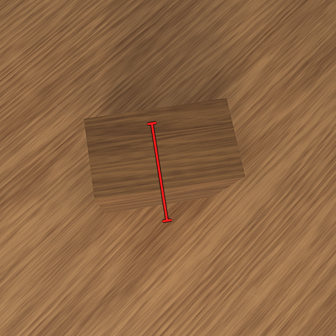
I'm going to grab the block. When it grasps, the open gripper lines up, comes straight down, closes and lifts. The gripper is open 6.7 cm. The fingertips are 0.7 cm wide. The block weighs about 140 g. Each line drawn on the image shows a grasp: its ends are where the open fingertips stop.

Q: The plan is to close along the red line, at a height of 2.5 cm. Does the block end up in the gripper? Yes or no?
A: Yes
